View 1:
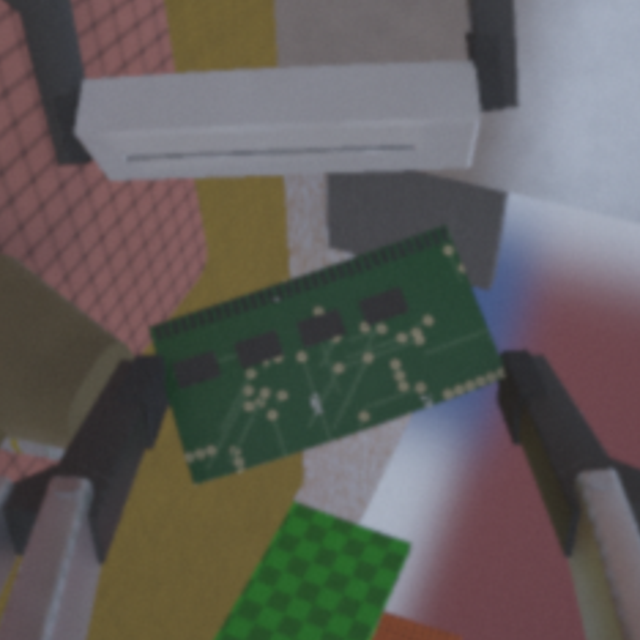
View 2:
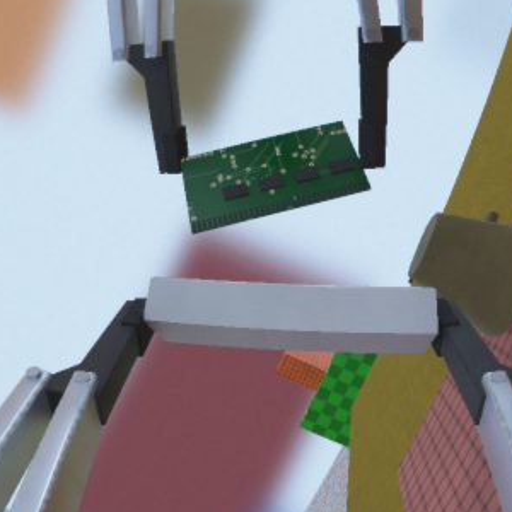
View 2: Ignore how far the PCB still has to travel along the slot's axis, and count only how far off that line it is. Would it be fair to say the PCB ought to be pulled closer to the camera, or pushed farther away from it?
pushed
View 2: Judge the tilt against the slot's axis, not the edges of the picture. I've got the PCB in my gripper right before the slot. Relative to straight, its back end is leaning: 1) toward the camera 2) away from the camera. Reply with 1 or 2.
2
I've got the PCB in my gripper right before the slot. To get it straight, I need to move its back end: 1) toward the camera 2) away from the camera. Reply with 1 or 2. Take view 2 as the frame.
1
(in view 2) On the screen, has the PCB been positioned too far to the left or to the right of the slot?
It has been positioned too far to the left.
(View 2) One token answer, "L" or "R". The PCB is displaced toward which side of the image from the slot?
L
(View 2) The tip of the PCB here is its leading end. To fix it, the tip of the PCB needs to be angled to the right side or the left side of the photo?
It needs to be angled to the left side.
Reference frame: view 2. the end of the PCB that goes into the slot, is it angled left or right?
right
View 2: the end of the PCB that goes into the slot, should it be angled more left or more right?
left
